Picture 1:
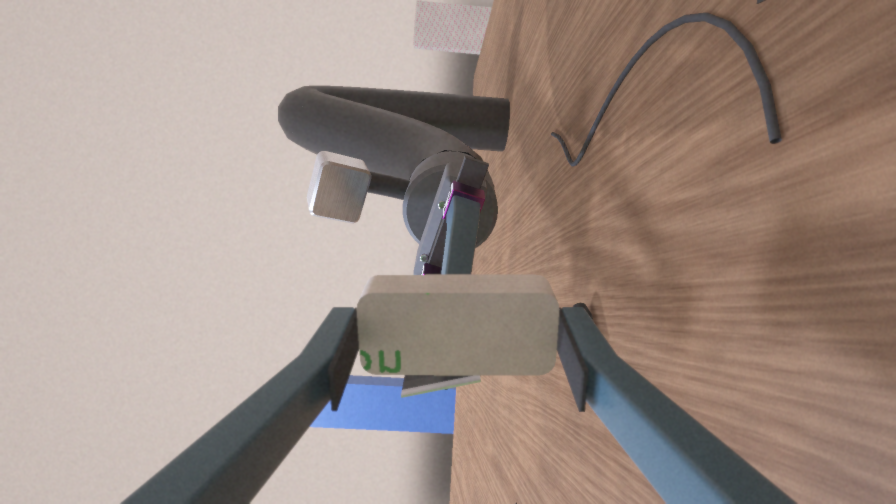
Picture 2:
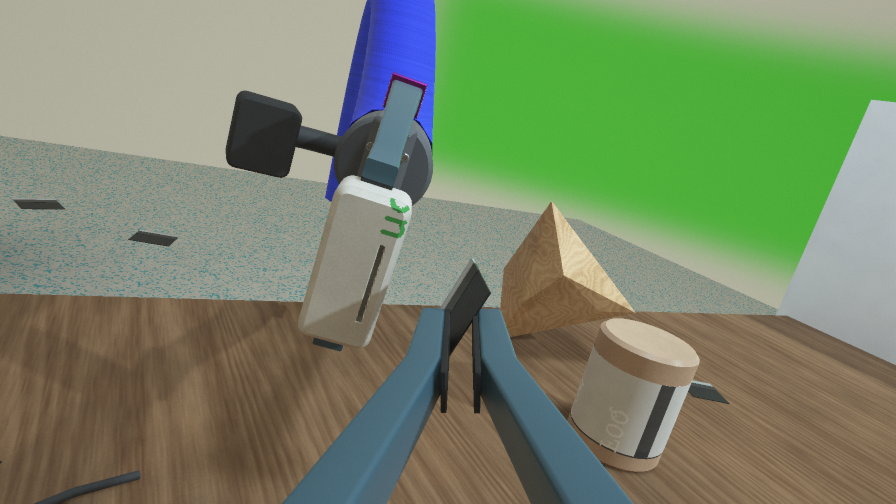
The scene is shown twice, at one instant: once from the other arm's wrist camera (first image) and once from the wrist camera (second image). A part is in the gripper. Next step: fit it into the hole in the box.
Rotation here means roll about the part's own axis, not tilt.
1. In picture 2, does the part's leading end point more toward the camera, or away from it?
away
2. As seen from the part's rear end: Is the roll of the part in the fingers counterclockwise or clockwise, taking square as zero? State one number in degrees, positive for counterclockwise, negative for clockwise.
-31.0
